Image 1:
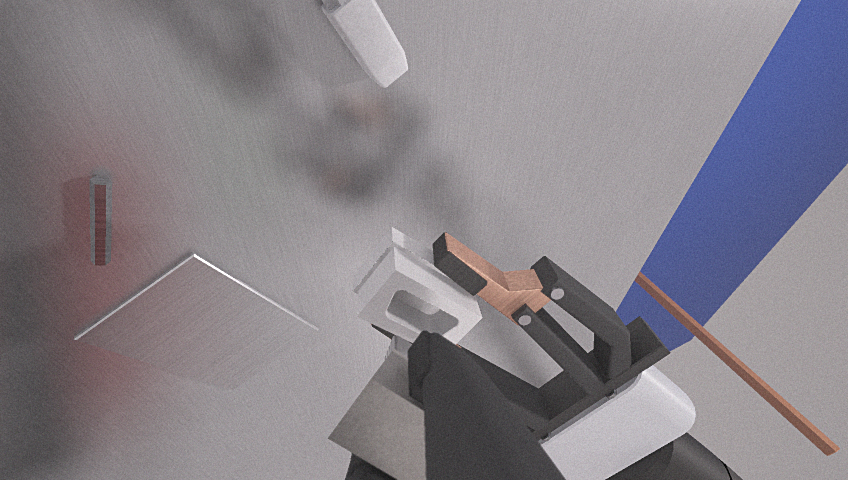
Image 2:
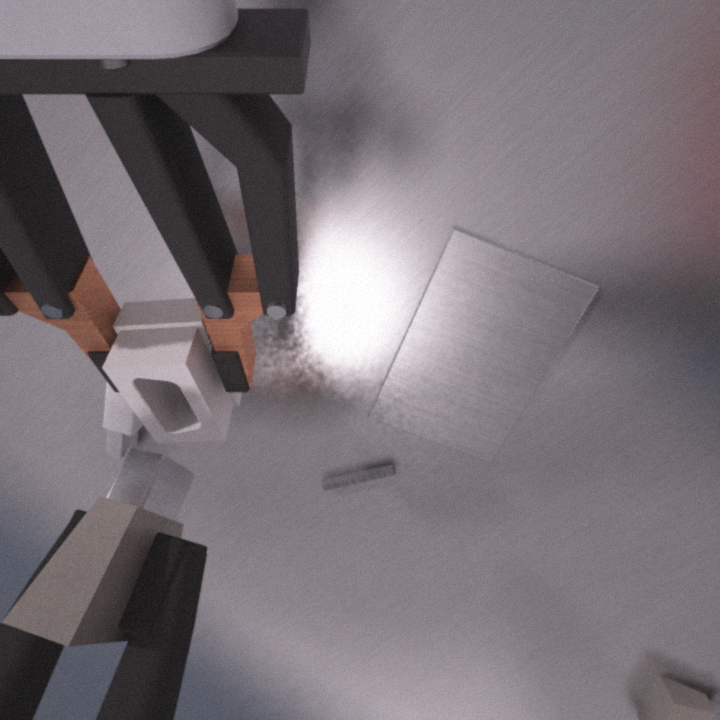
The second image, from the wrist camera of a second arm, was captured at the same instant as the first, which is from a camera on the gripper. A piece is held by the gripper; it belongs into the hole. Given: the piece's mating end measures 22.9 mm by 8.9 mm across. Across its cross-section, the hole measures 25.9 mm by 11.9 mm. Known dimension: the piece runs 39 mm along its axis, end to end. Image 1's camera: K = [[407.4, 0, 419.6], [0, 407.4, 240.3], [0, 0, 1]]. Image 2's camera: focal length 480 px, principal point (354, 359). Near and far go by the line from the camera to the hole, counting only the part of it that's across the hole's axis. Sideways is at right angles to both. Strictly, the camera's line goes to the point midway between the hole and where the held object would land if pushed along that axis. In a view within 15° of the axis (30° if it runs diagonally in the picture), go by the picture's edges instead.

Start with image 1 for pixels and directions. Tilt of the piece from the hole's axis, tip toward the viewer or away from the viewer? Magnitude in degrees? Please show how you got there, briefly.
If it were straight, the piece would be seen about 48° from end-on
It's seen about 27° from end-on
Its tail end leans 48 - 27 = 21° toward the viewer, so its tip points away from the viewer
Answer: 21° away

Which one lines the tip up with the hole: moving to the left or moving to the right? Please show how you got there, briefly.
Tip at (417, 364), hole at (420, 317)
Gap along the axis ≈ 17.5 mm
Pushed straight in, it lands at (413, 324)
Its miss has a component of 8.2 px to the left
Scale that way ≈ 2.99 px/mm
Offset = 8.2 / 2.99 = 2.7 mm
Answer: right

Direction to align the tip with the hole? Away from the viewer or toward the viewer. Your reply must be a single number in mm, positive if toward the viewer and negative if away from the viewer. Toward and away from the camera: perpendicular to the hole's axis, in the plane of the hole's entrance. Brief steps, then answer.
Image 1: tip at (417, 364), hole at (420, 317)
Image 2: tip at (166, 461), hole at (169, 407)
Let g be the gap along the axis, d the offset away from image 1's camera, and s the offset to the right in image 1
s ≈ -2.7 mm
In image 1 it looks 13.7 mm out along the axis: 0.66 g + 0.75 d + 0.01 s = 13.7
In image 2 it looks 13.6 mm out along the axis: 0.83 g - 0.53 d - 0.17 s = 13.6
Solving: g = 17.6 mm, d = 2.8 mm
Answer: 2.8
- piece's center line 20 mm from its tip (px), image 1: (421, 401)
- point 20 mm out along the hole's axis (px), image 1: (427, 363)
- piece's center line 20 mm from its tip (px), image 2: (131, 541)
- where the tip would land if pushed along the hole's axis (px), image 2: (183, 407)
